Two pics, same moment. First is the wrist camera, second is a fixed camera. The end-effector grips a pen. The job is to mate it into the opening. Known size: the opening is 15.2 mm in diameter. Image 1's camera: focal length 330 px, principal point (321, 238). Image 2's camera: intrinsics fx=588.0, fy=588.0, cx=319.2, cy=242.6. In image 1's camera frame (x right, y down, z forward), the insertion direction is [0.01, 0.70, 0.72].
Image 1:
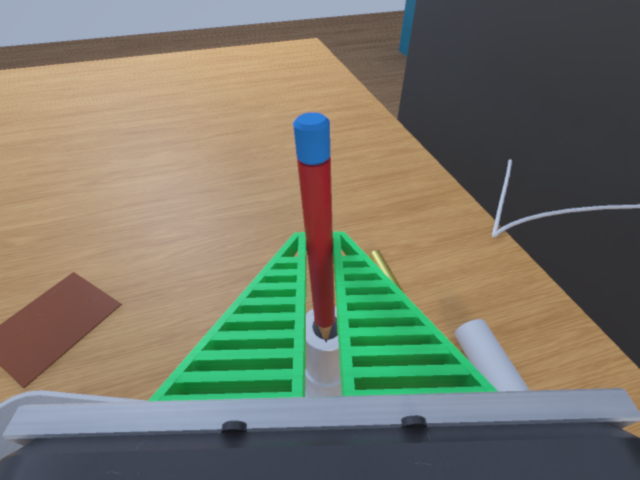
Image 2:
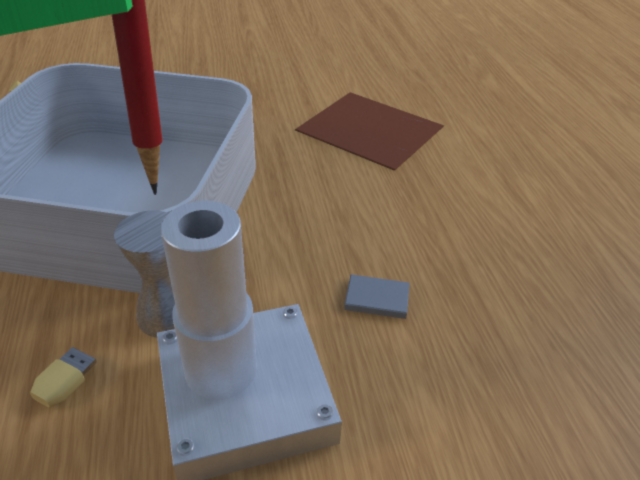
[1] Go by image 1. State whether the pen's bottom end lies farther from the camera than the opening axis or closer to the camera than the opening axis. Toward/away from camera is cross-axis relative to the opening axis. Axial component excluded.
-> Closer
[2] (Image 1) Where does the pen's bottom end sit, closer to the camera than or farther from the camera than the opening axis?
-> Closer
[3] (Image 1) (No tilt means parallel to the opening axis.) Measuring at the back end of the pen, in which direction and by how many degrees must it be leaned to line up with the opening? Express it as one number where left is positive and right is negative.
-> -2°
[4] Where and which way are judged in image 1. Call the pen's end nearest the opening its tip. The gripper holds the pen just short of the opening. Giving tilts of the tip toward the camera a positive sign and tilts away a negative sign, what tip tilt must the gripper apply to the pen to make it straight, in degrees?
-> -2°
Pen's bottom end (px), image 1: (326, 341)
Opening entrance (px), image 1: (326, 326)
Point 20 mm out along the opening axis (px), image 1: (326, 305)
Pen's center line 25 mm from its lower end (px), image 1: (324, 311)
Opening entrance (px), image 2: (200, 223)
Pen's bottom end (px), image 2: (155, 194)
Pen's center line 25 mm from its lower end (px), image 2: (145, 126)
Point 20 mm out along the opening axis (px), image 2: (193, 175)
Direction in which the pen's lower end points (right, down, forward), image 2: [-0.06, 0.76, 0.64]
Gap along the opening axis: 11.0 mm
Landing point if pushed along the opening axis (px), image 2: (160, 220)
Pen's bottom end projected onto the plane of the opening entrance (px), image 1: (326, 352)
